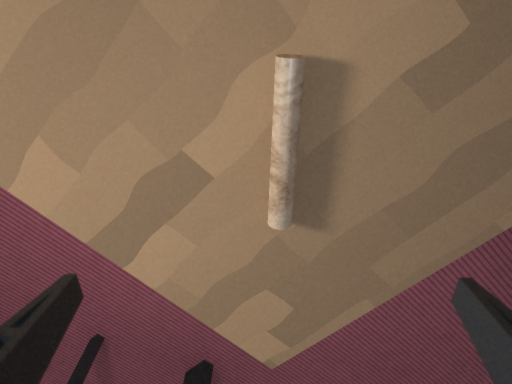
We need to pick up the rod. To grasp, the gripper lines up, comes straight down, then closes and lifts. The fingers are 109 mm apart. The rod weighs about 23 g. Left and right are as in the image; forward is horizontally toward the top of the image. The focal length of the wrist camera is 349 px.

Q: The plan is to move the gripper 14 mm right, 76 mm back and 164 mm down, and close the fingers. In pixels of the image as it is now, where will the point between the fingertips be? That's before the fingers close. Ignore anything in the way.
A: [281, 211]

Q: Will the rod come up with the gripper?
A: Yes

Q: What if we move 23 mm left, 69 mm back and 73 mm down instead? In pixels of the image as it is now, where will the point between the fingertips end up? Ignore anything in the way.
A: [223, 284]

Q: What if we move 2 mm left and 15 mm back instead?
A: [257, 323]

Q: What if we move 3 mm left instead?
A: [254, 287]

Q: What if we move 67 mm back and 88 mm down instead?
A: [263, 265]
